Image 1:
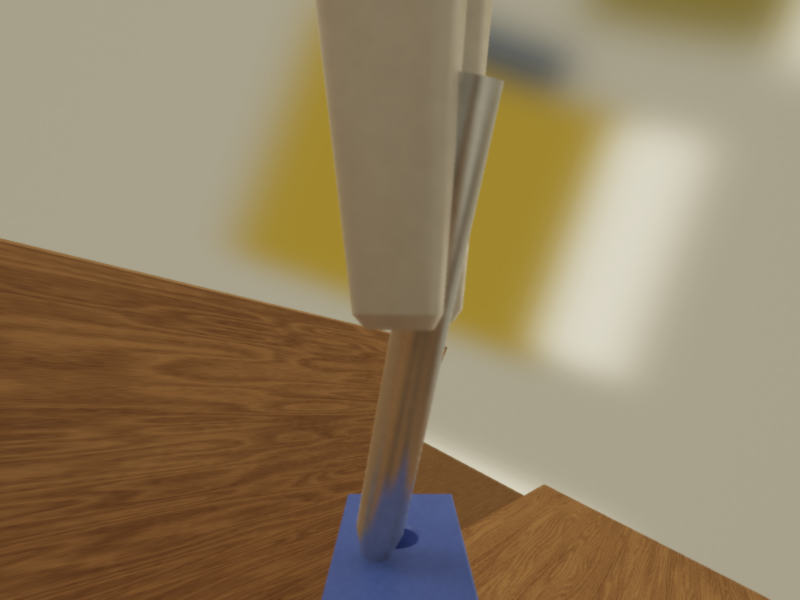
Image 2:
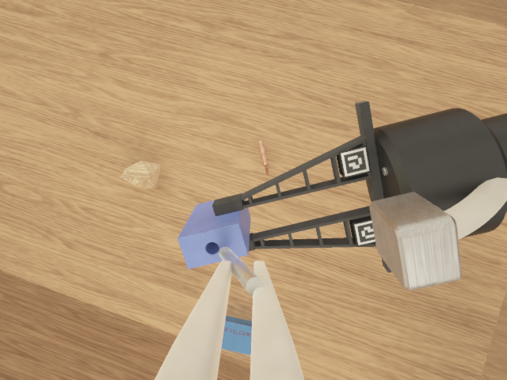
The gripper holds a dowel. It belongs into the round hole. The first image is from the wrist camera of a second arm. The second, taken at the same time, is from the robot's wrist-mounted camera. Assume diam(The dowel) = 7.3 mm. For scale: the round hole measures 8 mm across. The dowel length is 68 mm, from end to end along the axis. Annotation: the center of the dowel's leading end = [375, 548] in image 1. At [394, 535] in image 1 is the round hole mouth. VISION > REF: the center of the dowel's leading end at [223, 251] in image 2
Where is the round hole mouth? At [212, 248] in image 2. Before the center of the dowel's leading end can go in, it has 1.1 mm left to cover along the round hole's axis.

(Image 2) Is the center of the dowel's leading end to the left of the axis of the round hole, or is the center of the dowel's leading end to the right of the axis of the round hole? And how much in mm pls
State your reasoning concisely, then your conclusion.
Tip at [223, 251], round hole at [212, 248]
Gap along the axis ≈ 1.1 mm
Pushed straight in, it lands at [223, 250]
Its miss has a component of 11.7 px to the right
Scale that way ≈ 1.69 px/mm
Offset = 11.7 / 1.69 = 6.9 mm
=> 6.9 mm right
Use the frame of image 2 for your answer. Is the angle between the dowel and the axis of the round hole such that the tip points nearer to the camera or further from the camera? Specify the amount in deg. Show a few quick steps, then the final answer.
Tip at [223, 251]
50 mm back along its center line: [243, 273]
If it were straight, that would be at [212, 302]
The difference has a component of 30.8 px nearer to the camera
At about 1.97 px/mm, that's 30.8 / 1.97 = 15.6 mm
Its rear end leans asin(15.6 / 50) = 18° that way, so its tip points further from the camera
=> 18 deg further
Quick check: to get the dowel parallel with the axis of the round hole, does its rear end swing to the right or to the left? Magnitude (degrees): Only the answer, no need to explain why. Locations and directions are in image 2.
12 deg left
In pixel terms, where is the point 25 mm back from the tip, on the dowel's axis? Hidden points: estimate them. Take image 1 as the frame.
[403, 412]
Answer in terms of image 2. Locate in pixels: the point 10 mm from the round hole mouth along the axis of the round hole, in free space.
[209, 256]
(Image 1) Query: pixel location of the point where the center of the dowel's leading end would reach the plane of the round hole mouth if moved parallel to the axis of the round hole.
[375, 555]
